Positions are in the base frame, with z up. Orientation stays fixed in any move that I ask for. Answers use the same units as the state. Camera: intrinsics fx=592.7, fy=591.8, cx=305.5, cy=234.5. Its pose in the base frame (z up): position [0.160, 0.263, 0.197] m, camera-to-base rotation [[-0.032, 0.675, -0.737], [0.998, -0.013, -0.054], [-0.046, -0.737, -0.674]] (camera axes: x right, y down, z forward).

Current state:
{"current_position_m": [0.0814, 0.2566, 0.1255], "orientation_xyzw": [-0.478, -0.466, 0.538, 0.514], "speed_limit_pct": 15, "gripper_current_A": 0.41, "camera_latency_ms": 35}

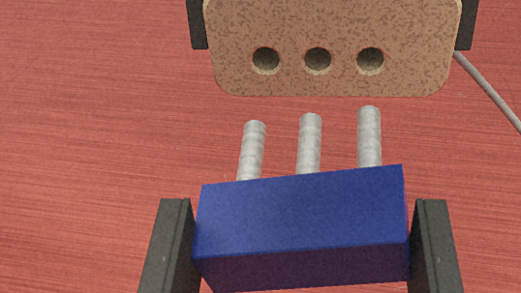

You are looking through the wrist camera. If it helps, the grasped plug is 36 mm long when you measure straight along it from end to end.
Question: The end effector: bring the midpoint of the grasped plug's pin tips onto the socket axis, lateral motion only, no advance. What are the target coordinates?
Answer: [0.0814, 0.2578, 0.1258]

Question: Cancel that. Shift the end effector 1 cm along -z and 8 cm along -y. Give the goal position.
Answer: [0.0814, 0.1766, 0.1155]
